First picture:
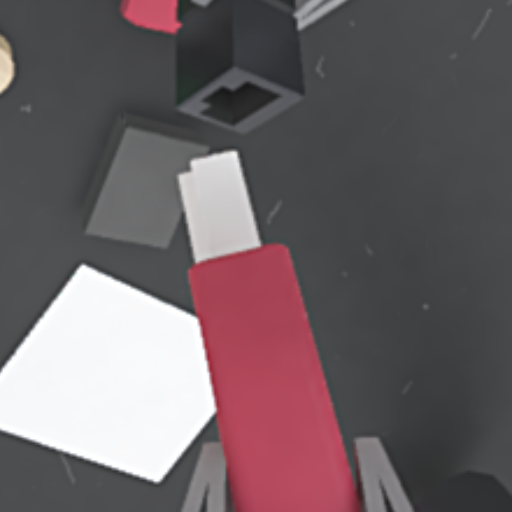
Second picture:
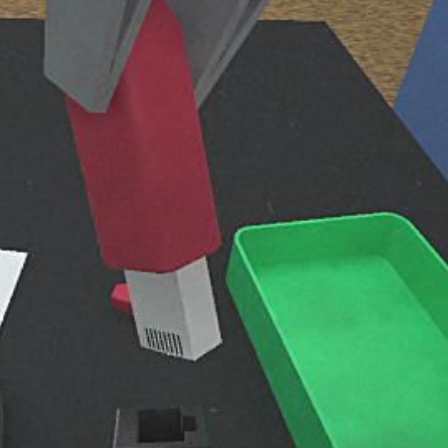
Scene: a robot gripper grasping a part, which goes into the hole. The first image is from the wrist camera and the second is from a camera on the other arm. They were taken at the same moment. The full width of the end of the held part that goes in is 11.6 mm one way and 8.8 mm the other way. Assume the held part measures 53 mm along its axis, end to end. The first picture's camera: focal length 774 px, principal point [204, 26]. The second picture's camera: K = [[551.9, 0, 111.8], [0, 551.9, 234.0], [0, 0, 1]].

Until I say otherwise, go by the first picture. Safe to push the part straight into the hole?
No. Swing the part's back end 11 degrees to the left, pivoting on its tip. Roll it 43 degrees clockwise, as seen from its back end. Shift the part 3.9 mm to the right and 1.8 mm further from the camera. Then guide it straight in.
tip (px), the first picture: [216, 172]
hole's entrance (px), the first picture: [239, 104]
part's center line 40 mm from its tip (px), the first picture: [289, 478]
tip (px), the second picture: [180, 345]
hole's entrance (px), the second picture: [159, 424]
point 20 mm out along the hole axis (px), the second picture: [151, 302]
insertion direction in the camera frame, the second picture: [0.07, 0.99, 0.09]
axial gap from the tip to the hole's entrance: 12.4 mm
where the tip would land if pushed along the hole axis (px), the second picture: [185, 420]
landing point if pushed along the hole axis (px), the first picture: [214, 99]

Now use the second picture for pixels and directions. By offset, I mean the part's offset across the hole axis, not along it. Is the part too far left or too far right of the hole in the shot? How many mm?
Right, 4.1 mm

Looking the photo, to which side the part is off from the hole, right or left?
Right

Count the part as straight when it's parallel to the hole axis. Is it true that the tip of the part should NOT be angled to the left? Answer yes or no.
no

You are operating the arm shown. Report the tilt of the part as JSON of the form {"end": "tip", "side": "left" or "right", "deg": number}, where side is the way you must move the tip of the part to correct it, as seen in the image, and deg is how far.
{"end": "tip", "side": "left", "deg": 8}
